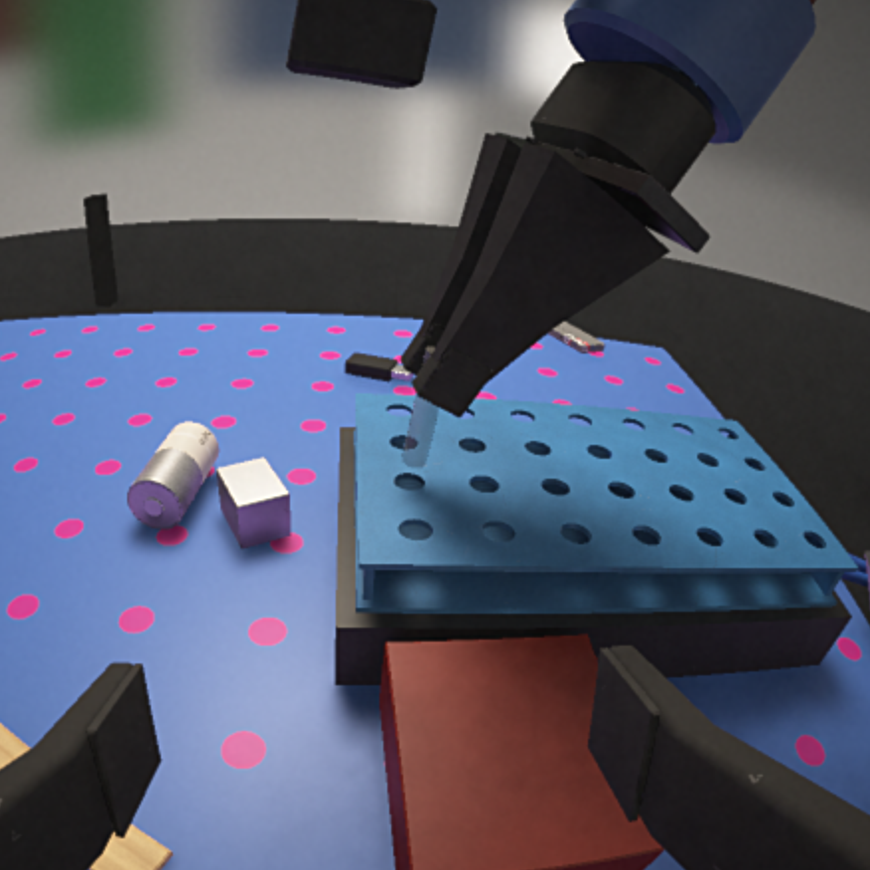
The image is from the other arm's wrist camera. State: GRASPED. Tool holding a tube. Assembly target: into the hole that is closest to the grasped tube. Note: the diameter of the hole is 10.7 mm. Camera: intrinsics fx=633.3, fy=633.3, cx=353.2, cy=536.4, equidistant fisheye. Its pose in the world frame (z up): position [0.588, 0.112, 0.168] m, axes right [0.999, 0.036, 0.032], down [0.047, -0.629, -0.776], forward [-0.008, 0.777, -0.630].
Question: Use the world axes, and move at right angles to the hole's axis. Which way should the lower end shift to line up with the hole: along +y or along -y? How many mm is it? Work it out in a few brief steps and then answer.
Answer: Move right ≈ -0.7 mm, along [1.00, -0.09, 0.00]
Move to the far side ≈ -0.7 mm, along [0.09, 1.00, 0.00]
y: -0.7 × -0.09 + -0.7 × 1.0 = -0.6 mm
Answer: 0.6 mm -y
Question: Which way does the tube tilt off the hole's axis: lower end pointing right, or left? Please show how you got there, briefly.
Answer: Lower end at (413, 462)
20 mm back along its center line: (426, 408)
If it were straight, that would be at (418, 409)
The difference has a component of 7.4 px right
At about 3.15 px/mm, that's 7.4 / 3.15 = 2.3 mm
Its back end leans asin(2.3 / 20) = 7° that way, so its lower end points left
Answer: Left
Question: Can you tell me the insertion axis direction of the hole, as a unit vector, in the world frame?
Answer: [0.00, 0.00, -1.00]
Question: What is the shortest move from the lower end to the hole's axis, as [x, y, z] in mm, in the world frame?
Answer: [-0.8, -0.6, 0.0]
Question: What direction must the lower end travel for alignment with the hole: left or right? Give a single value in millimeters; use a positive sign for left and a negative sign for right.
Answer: 0.7
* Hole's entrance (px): (409, 481)
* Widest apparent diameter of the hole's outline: 31 px
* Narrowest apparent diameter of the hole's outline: 17 px
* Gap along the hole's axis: 7.4 mm
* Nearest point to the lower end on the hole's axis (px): (411, 463)
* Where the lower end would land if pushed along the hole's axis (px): (411, 480)
